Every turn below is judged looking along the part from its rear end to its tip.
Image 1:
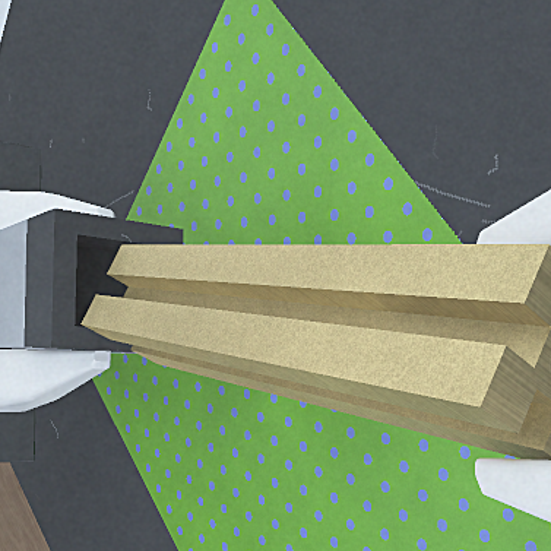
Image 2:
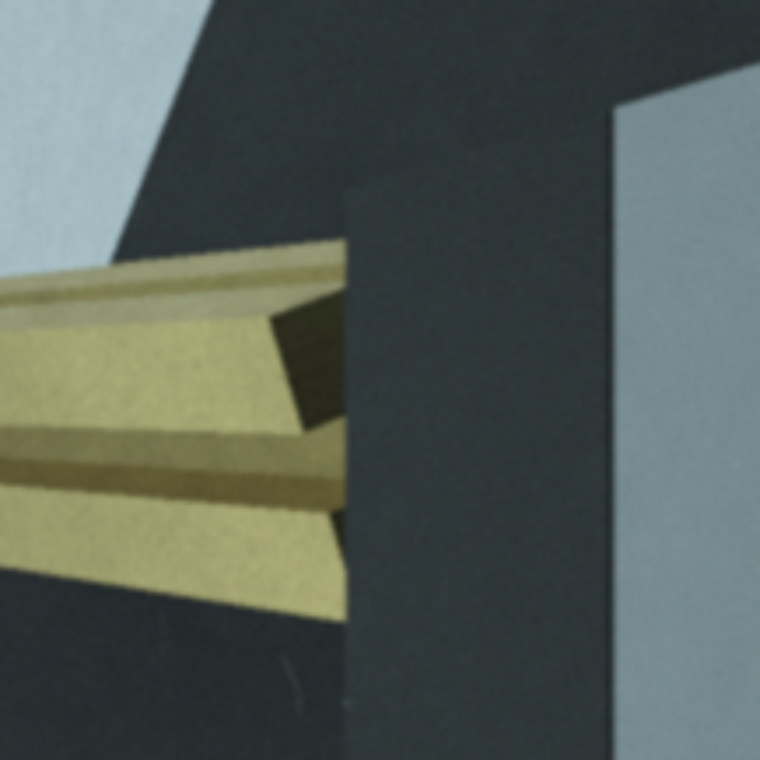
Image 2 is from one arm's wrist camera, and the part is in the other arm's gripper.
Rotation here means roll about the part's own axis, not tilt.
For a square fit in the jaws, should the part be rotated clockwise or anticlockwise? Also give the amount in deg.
anticlockwise, 23°
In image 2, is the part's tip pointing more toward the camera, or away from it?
toward
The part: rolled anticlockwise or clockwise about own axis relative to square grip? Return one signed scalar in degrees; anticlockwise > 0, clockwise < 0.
-23
